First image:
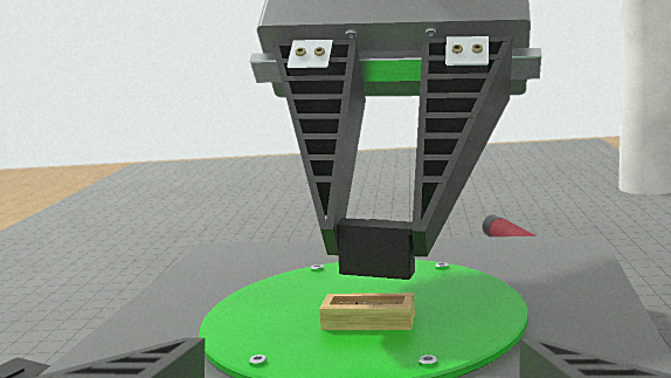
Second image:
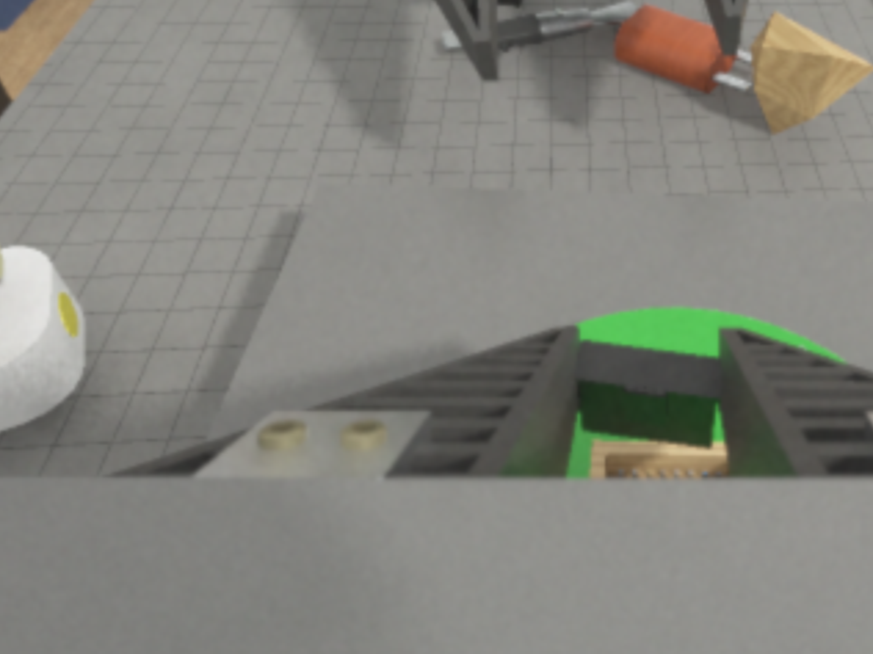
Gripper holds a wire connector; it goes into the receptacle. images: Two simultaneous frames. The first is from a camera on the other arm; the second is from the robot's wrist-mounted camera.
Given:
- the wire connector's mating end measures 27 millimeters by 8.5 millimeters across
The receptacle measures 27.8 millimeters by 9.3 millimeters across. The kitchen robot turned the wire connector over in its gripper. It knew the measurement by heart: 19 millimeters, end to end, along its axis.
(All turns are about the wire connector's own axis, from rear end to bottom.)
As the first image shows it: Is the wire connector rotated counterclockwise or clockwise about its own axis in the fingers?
Clockwise

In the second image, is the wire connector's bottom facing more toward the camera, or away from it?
Away
